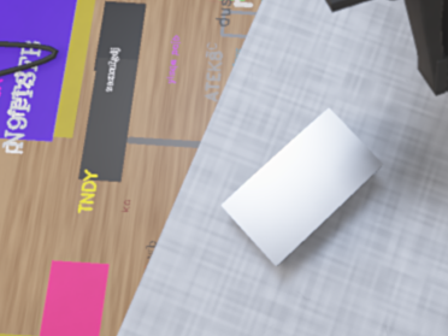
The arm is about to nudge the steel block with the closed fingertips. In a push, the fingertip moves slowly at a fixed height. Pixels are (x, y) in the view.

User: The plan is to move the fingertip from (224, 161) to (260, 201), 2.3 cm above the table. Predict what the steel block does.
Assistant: It slides, and turns counterclockwise by about 20° (seen from above).
